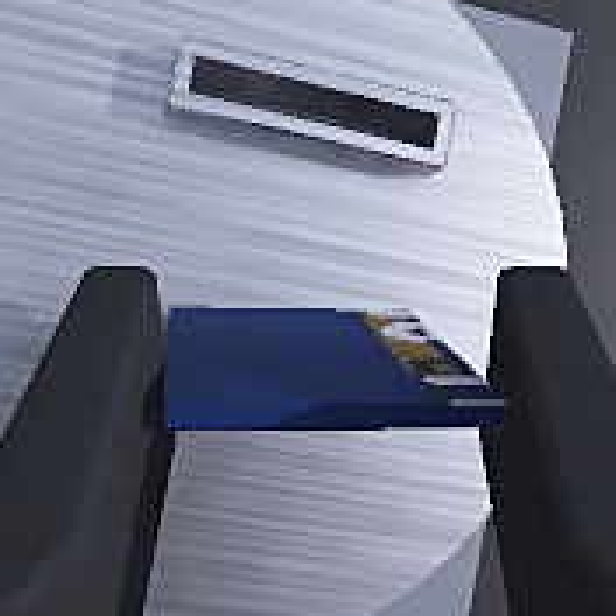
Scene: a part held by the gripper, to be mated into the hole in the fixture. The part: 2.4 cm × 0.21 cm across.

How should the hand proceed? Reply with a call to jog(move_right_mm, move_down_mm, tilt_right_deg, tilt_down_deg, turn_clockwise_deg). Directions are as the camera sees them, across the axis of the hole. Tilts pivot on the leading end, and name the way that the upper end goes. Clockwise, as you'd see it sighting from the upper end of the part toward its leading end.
jog(2.9, -21.7, 3, -12, 10)
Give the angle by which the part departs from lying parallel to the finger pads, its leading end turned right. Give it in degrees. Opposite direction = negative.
-9
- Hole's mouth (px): [317, 103]
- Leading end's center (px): [291, 318]
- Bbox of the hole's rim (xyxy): [188, 54, 440, 150]
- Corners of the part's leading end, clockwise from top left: [169, 306], [409, 309], [408, 329], [169, 327]
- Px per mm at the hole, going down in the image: 9.9
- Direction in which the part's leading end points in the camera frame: [-0.15, -0.23, 0.96]
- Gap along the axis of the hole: 1 mm
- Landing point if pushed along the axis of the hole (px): [289, 318]
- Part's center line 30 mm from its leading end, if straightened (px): [363, 316]
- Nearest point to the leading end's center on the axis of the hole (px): [319, 101]
